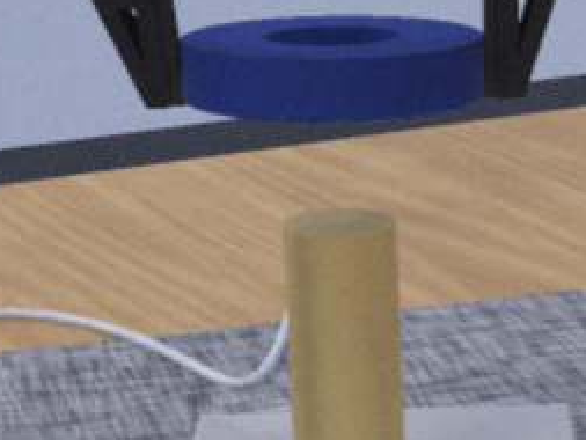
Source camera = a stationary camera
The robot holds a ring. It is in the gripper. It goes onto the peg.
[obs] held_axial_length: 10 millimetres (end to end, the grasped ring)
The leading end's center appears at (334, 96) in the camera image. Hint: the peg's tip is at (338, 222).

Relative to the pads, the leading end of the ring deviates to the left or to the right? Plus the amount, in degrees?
Left, 1 degree

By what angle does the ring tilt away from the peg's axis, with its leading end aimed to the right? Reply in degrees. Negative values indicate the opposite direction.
-1

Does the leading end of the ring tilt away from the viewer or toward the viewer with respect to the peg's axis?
Toward

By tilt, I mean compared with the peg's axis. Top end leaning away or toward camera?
away

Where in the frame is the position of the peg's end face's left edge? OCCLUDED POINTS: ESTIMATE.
(281, 224)

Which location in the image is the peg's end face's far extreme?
(338, 208)

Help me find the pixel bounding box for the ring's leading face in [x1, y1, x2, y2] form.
[183, 72, 483, 122]

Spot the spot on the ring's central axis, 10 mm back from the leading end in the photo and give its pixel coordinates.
(332, 35)

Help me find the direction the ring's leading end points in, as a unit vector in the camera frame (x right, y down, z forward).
[0.00, 0.97, 0.25]

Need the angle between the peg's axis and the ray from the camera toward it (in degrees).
76 degrees

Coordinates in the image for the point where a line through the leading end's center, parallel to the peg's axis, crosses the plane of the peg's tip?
(339, 221)

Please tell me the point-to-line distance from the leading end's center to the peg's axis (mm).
0.4 mm
